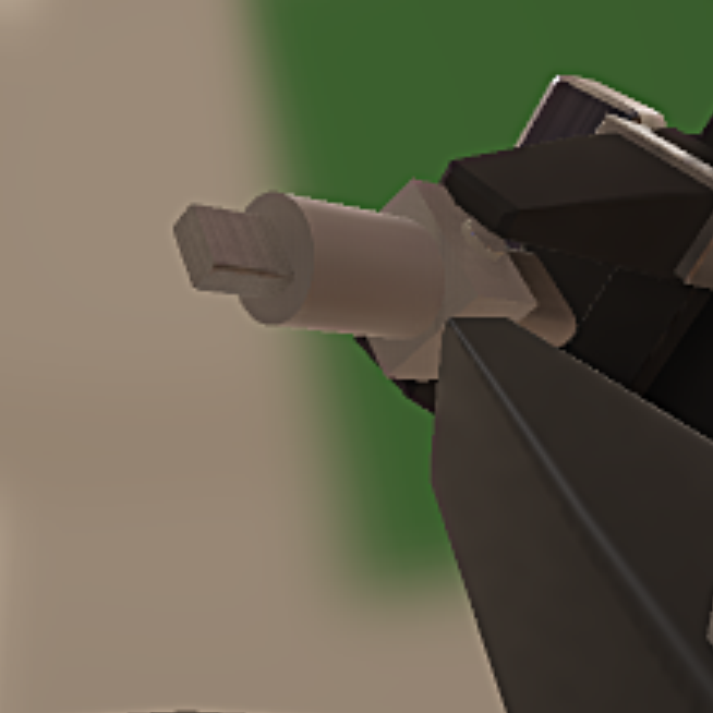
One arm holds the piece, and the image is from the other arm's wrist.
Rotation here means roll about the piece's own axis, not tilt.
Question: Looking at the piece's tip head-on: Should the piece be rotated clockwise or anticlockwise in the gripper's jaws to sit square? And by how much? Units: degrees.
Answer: anticlockwise, 19.3 degrees
